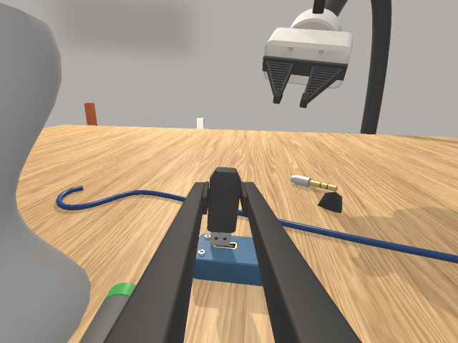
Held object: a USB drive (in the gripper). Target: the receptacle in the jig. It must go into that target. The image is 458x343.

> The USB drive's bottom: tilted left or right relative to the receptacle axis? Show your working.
Bottom at x=220, y=243
50 mm back along its center line: x=226, y=170
If it were straight, that would be at x=220, y=164
The difference has a component of 5.7 px right
At about 1.86 px/mm, that's 5.7 / 1.86 = 3.1 mm
Its back end leans asin(3.1 / 50) = 4° that way, so its bottom points left
Answer: Left
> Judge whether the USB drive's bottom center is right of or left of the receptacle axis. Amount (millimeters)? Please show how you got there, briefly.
Bottom at x=220, y=243, receptacle at x=225, y=244
Gap along the axis ≈ 0.8 mm
Pushed straight in, it lands at x=219, y=244
Its miss has a component of 5.3 px left
Scale that way ≈ 1.63 px/mm
Offset = 5.3 / 1.63 = 3.3 mm
Answer: 3.3 mm left
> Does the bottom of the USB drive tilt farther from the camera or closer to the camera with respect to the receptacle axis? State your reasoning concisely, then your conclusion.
Bottom at x=220, y=243
50 mm back along its center line: x=226, y=170
If it were straight, that would be at x=220, y=164
The difference has a component of 4.4 px closer to the camera
At about 0.53 px/mm, that's 4.4 / 0.53 = 8.3 mm
Its back end leans asin(8.3 / 50) = 10° that way, so its bottom points farther from the camera
Answer: Farther
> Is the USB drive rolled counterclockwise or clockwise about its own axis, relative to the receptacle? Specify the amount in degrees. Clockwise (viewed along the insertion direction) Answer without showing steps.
9 degrees counterclockwise
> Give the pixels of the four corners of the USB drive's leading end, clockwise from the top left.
x=210, y=240, x=229, y=241, x=229, y=246, x=210, y=245
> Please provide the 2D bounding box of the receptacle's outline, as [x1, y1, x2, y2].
[214, 241, 235, 248]
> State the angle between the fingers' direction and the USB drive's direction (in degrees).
78
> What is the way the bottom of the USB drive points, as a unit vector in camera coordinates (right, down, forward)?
[-0.08, 0.89, 0.45]
